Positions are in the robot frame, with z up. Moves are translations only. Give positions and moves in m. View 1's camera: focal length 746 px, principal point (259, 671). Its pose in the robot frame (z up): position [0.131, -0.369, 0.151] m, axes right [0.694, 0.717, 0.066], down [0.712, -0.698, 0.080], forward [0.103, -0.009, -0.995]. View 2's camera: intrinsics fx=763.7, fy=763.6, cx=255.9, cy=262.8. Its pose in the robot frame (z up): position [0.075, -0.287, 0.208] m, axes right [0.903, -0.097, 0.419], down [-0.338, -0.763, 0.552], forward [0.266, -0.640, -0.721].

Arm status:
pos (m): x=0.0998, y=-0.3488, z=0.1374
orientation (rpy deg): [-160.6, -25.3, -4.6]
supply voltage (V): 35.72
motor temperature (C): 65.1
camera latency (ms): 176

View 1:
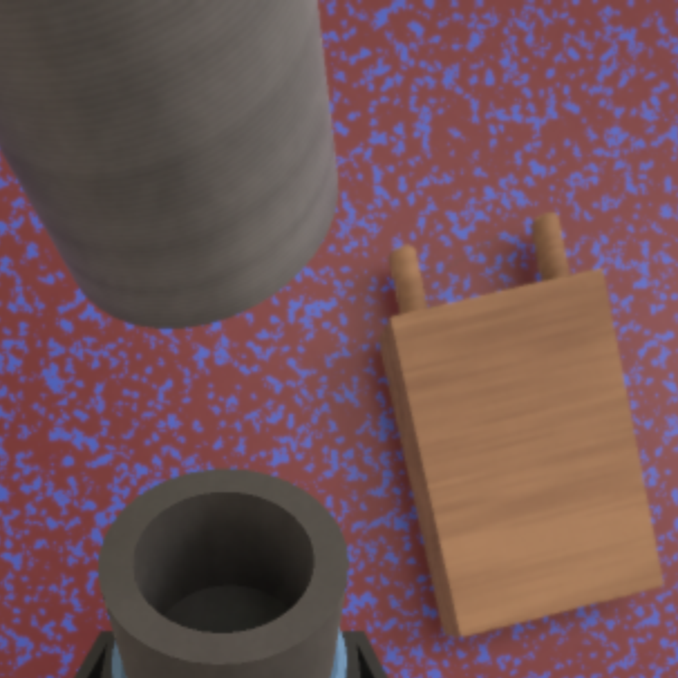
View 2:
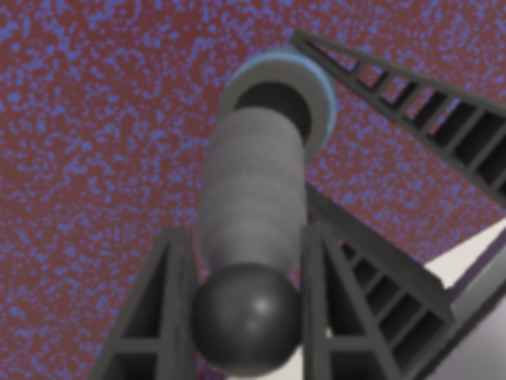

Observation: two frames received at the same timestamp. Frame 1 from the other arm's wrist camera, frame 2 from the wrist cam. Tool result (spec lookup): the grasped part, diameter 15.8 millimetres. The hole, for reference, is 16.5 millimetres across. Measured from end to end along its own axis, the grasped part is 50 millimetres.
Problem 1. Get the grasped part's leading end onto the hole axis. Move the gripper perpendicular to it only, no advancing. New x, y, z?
x=0.0999, y=-0.3486, z=0.1373
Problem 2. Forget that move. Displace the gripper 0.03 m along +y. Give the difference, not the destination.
x=0.0000, y=0.0300, z=0.0000
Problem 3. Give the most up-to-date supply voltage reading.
35.72 V
